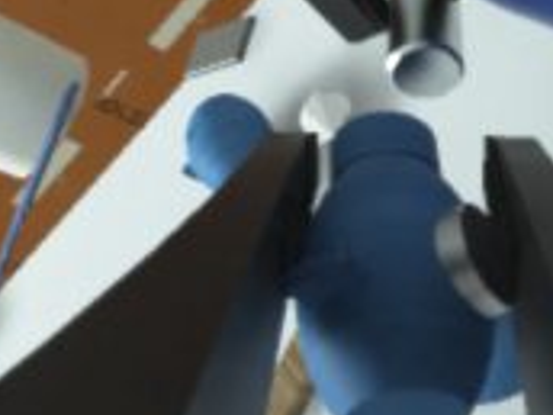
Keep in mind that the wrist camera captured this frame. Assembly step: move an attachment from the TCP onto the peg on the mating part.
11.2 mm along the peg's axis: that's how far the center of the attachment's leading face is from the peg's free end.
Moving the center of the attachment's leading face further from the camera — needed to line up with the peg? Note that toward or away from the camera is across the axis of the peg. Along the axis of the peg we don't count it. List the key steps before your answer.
Leading end at [383, 147], peg at [425, 73]
Gap along the axis ≈ 11.2 mm
Pushed straight on, it lands at [385, 97]
Its miss has a component of 24.3 px further from the camera
Scale that way ≈ 4.42 px/mm
Offset = 24.3 / 4.42 = 5.5 mm
=> no
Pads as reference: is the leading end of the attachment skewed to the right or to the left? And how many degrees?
5° left
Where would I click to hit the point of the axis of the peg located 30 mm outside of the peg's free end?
[427, 224]
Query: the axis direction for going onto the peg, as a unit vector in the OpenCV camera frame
[0.01, -0.63, 0.78]
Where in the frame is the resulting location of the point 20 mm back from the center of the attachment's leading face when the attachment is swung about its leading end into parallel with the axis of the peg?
[378, 255]
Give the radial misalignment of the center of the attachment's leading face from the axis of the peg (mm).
8.6
